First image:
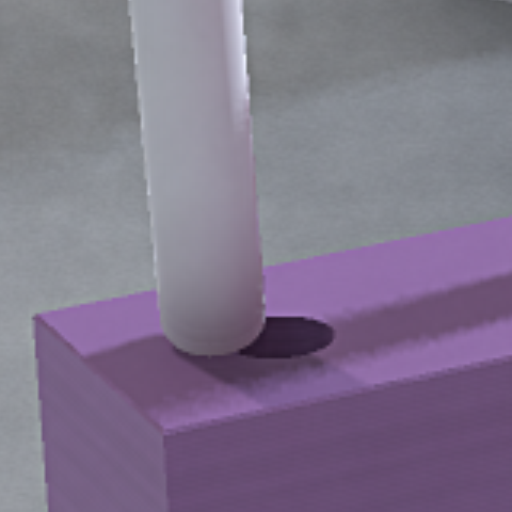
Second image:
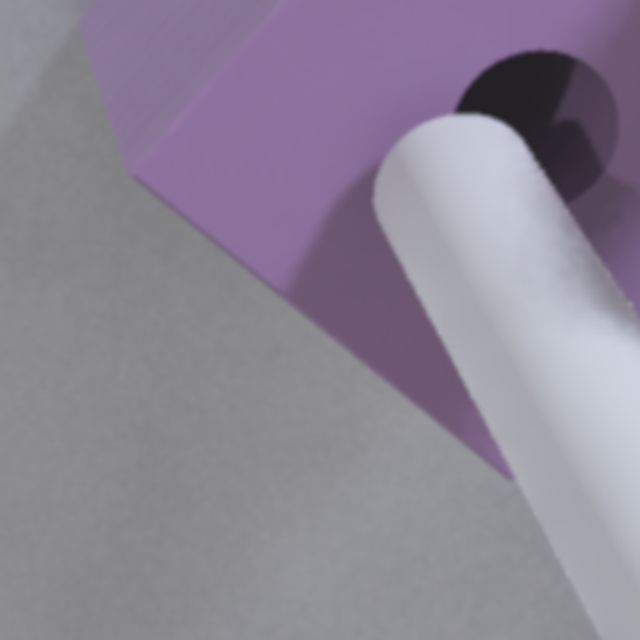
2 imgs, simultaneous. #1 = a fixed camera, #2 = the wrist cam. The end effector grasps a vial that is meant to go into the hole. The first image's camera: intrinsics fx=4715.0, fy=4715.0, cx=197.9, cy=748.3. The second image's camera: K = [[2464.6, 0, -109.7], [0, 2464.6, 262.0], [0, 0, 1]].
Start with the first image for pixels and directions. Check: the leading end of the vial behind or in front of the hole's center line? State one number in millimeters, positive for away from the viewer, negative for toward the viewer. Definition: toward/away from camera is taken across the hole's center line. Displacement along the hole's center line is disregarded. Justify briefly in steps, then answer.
The first image: tip at [214, 327], hole at [279, 337]
The second image: tip at [448, 178], hole at [534, 132]
Let g be the gap along the axis, d the offset away from the first image's camera, and s the offset to the right in the first image
s ≈ -6.3 mm
In the first image it looks 1.3 mm out along the axis: 0.93 g + 0.38 d = 1.3
In the second image it looks -1.5 mm out along the axis: 0.36 g - 0.9 d + 0.26 s = -1.5
Solving: g = 1.3 mm, d = 0.3 mm
So: 0.3
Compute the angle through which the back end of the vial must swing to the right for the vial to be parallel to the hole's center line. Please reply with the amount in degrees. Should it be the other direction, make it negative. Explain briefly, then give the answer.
Tip at [214, 327]
30 mm back along its center line: [191, 69]
If it were straight, that would be at [197, 34]
The difference has a component of 7.2 px to the left
At about 10.57 px/mm, that's 7.2 / 10.57 = 0.7 mm
Its back end leans asin(0.7 / 30) = 1° that way, so its tip points to the right
So: 1
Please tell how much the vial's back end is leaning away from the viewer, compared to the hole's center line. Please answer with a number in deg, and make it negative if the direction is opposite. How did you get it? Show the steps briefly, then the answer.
If it were straight, the vial would be seen about 68° from end-on
It's seen about 54° from end-on
Its back end leans 68 - 54 = 14° toward the viewer, so its tip points away from the viewer
So: -14
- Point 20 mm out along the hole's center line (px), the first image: [269, 144]
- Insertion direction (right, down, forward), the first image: [0.06, 0.89, 0.45]
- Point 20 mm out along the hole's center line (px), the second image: [621, 223]
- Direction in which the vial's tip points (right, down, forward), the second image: [-0.10, -0.52, 0.85]
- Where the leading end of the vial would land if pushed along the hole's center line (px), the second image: [443, 173]
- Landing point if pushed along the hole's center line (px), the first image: [214, 339]
